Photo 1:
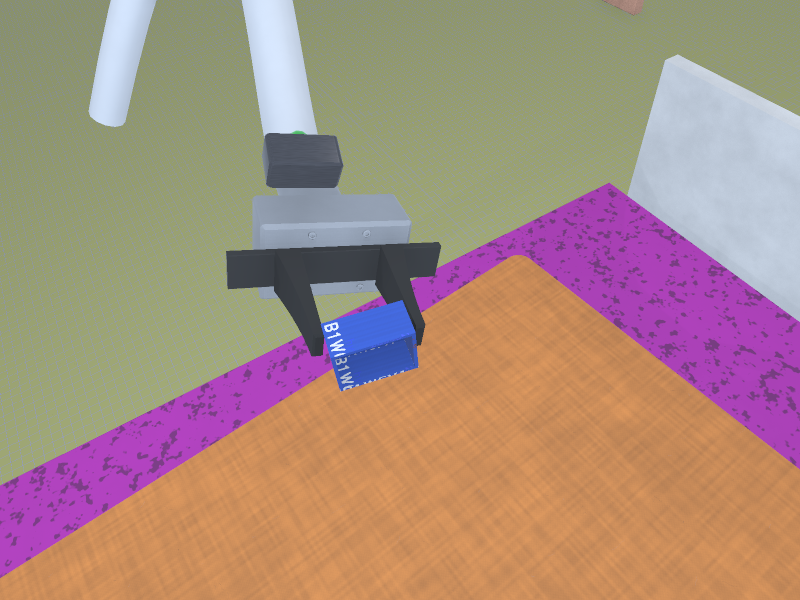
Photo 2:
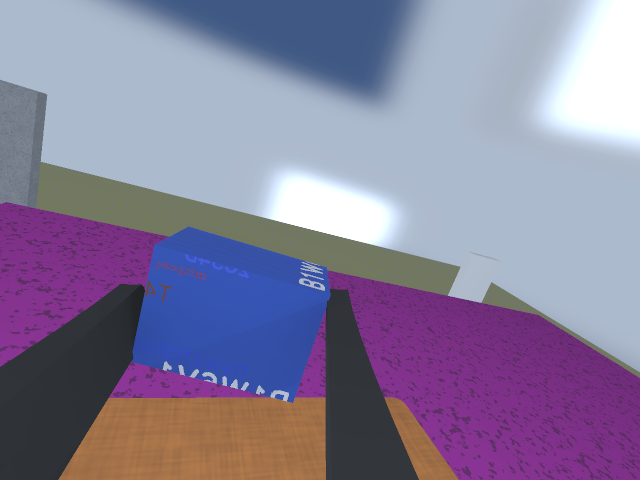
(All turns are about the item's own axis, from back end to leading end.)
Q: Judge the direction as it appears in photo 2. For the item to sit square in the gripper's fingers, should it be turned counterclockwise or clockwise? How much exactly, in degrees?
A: Counterclockwise, 16.3°
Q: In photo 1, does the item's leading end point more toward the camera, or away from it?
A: Toward
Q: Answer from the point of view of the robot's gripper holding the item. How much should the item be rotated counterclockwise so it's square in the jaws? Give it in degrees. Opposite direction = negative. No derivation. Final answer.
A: +16.3
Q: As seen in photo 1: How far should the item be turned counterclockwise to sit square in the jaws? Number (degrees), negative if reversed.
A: -16.3
